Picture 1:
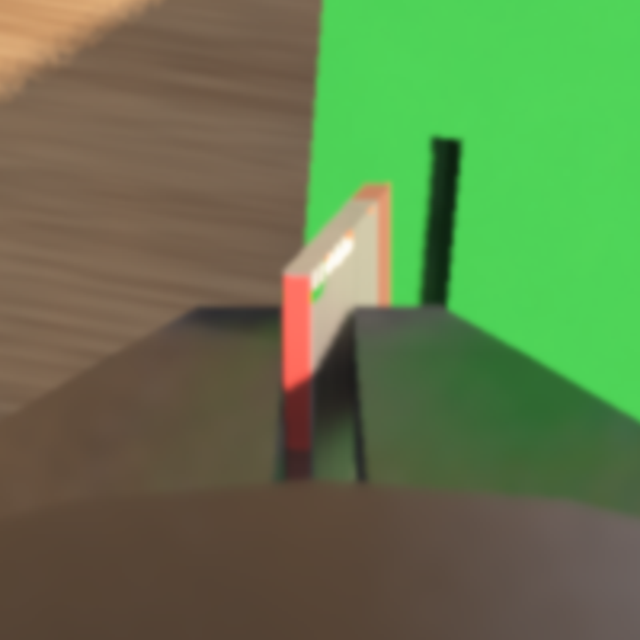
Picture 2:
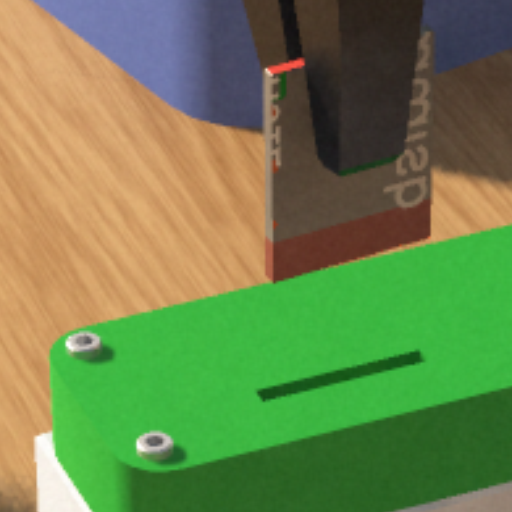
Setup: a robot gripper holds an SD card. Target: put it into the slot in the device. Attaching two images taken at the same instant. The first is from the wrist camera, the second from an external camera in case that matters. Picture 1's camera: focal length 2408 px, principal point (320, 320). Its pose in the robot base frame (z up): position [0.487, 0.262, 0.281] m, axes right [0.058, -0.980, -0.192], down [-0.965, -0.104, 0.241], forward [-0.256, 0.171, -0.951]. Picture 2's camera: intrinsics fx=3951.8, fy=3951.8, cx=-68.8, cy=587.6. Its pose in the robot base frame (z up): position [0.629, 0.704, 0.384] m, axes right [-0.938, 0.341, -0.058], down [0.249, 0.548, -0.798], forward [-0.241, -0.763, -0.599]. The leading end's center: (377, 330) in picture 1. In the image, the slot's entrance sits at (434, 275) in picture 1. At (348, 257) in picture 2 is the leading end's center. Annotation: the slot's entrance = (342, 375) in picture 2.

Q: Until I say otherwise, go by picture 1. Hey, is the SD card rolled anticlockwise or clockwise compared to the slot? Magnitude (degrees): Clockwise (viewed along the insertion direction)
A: Anticlockwise, 4°
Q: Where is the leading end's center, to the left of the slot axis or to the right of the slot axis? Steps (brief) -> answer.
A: Leading end at (377, 330), slot at (434, 275)
Gap along the axis ≈ 20.1 mm
Pushed straight in, it lands at (415, 274)
Its miss has a component of 18.6 px to the left
Scale that way ≈ 11.18 px/mm
Offset = 18.6 / 11.18 = 1.7 mm
=> Left
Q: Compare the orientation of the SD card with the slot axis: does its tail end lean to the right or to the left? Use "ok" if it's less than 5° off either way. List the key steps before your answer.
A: Leading end at (377, 330)
30 mm back along its center line: (303, 436)
If it were straight, that would be at (303, 436)
The difference has a component of 0.0 px to the right
At about 14.26 px/mm, that's 0.0 / 14.26 = 0.0 mm
Its tail end leans asin(0.0 / 30) = 0° that way
=> ok
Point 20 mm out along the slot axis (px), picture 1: (398, 330)
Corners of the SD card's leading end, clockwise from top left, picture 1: (365, 183), (391, 184), (389, 472), (363, 471)
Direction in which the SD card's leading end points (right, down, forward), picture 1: [0.19, -0.24, 0.95]
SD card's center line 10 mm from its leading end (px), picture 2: (348, 194)
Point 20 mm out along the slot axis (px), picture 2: (342, 253)
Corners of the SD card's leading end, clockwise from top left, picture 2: (265, 277), (422, 231), (430, 238), (272, 284)
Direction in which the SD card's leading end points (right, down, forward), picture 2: [0.06, 0.80, 0.60]
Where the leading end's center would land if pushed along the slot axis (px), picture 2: (347, 381)
